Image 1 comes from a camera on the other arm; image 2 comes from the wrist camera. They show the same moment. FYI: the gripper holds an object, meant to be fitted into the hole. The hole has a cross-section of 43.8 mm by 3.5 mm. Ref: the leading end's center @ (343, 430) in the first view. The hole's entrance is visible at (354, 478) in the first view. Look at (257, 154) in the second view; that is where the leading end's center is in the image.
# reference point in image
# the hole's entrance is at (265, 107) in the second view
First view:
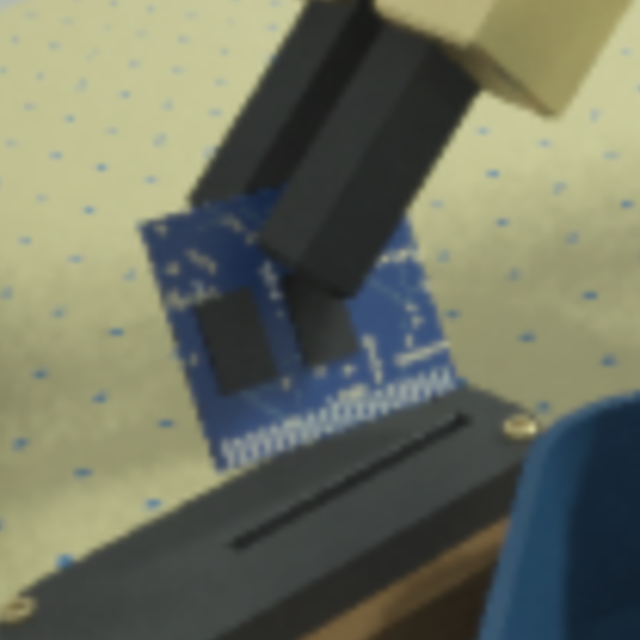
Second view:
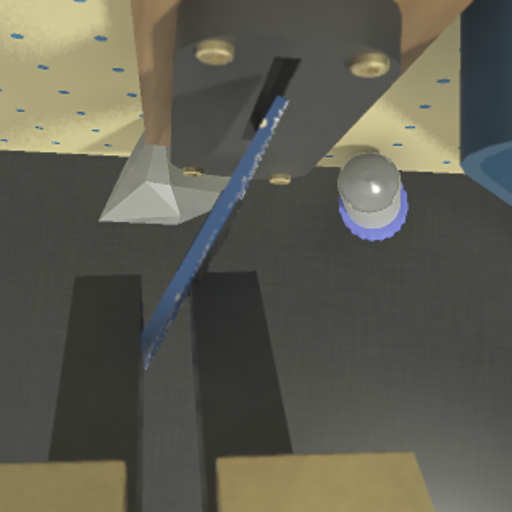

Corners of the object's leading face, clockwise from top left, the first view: (217, 474), (453, 390), (459, 389), (222, 473)
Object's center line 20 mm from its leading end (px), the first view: (302, 297)
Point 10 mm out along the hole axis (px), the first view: (343, 420)
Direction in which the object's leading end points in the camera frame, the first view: [0.29, 0.95, 0.07]
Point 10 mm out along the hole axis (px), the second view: (262, 168)
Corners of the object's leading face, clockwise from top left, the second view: (278, 95), (288, 100), (243, 196), (236, 192)
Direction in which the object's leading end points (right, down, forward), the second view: [0.49, -0.82, 0.30]
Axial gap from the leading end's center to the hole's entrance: 7.9 mm
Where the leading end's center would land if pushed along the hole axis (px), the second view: (260, 106)
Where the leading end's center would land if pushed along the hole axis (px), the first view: (352, 475)

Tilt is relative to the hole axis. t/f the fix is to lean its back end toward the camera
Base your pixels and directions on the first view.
true

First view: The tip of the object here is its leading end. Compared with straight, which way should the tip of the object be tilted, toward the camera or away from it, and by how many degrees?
Away from the camera, 25°

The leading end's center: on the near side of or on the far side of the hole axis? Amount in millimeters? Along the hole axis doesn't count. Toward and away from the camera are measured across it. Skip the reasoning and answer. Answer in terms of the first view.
0.9 mm to the far side

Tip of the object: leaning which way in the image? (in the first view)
Right

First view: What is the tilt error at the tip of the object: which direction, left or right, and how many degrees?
Right, 7°
